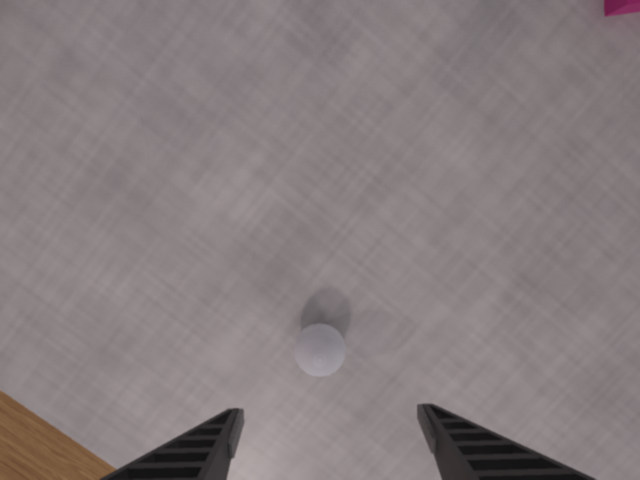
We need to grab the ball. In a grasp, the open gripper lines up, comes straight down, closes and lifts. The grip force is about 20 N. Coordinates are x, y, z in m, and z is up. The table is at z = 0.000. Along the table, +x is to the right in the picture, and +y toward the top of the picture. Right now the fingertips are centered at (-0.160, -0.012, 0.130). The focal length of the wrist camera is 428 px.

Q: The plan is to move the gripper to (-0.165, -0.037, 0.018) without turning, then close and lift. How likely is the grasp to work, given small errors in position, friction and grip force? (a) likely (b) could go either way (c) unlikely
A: a

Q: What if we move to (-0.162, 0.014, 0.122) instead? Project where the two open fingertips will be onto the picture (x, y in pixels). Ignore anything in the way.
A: (238, 334) and (407, 330)

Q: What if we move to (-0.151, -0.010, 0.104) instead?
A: (275, 372) and (423, 368)
